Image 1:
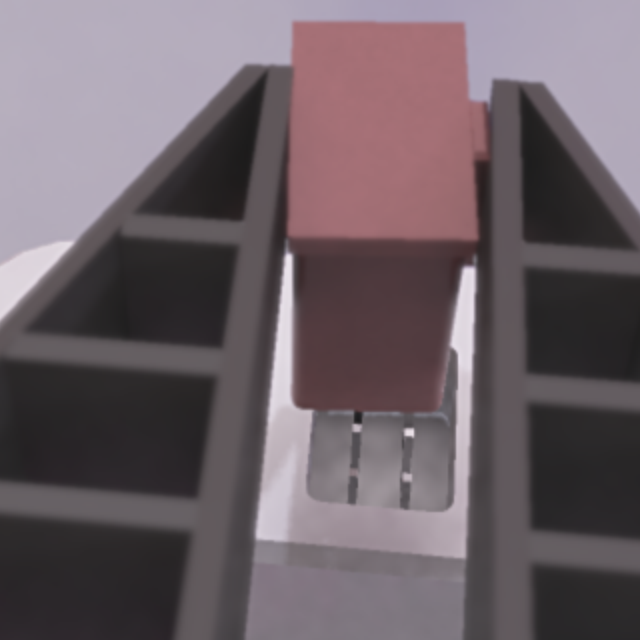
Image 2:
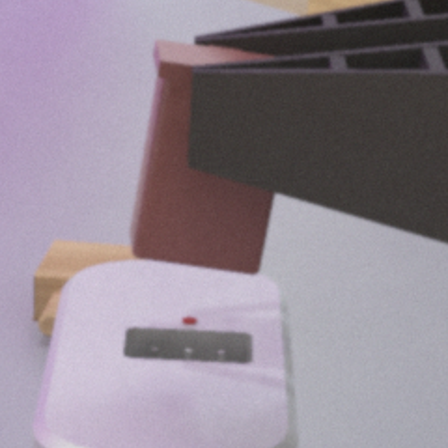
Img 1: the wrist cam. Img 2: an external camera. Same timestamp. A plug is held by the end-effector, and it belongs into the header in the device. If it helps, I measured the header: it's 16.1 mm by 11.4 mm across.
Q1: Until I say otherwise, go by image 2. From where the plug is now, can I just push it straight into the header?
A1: No. Tilt the plug's rear end 7° left, pivoting on its bottom. Twist it 4° clockwise, as seen from its rear end. Move the plug 2 mm farther from the camera. Then guide it straight in.
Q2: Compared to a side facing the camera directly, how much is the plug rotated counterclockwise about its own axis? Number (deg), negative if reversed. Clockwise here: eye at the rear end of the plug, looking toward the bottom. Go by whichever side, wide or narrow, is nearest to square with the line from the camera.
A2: 7
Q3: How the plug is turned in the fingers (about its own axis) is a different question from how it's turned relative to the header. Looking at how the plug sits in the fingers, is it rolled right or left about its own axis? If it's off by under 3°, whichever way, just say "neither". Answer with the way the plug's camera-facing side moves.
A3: Right
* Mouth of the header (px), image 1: [384, 419]
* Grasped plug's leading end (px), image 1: [364, 319]
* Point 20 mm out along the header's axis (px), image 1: [397, 259]
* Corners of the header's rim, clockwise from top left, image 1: [320, 333], [458, 344], [453, 514], [303, 500]
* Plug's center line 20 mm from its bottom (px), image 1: [377, 163]
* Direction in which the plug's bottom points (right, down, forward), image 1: [0.04, 0.59, 0.81]
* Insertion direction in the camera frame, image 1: [0.03, 0.68, 0.73]
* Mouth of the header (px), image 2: [188, 345]
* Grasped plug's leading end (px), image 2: [193, 253]
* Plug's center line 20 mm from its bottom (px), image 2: [223, 94]
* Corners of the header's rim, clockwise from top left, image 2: [126, 326], [252, 332], [253, 364], [122, 357]
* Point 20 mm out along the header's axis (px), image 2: [196, 191]
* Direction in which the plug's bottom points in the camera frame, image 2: [-0.14, 0.91, 0.40]
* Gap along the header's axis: 13 mm
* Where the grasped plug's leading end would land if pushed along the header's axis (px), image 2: [187, 350]
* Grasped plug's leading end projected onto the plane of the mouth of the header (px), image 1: [358, 417]
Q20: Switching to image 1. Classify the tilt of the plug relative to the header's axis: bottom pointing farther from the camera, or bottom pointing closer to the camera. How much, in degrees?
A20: Farther, 7°
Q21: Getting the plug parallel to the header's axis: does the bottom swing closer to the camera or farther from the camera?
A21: Closer
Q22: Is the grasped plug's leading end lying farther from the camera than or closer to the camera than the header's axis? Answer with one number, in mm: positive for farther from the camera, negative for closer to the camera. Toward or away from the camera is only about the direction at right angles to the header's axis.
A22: 0
